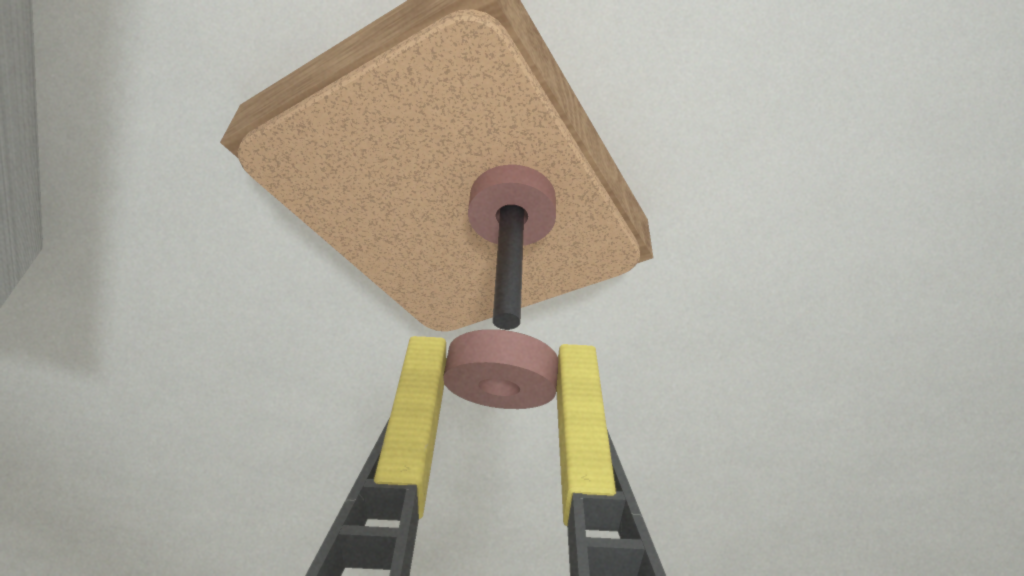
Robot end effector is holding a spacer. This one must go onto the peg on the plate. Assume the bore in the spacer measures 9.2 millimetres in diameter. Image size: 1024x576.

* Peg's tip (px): (506, 321)
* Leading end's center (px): (503, 355)
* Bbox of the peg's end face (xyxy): [492, 313, 520, 329]
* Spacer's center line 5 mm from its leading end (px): (500, 375)
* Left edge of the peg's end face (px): (492, 320)
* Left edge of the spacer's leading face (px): (449, 349)
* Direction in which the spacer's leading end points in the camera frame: [0.12, -0.84, 0.53]
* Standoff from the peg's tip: 13 mm
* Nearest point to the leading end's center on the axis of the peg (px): (504, 366)
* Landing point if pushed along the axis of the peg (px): (506, 309)
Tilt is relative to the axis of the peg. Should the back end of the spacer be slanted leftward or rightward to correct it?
It should be slanted rightward.
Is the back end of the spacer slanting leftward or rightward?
It slants leftward.
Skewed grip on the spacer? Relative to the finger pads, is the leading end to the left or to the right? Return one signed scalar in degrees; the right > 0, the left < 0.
+4
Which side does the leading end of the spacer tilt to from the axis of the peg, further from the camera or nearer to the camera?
Nearer
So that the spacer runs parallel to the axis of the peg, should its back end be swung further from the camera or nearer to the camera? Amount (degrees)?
Nearer, 7°
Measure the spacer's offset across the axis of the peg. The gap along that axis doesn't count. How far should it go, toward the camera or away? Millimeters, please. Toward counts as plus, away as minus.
-5 mm
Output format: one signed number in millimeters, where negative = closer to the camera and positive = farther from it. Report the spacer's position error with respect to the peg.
-5
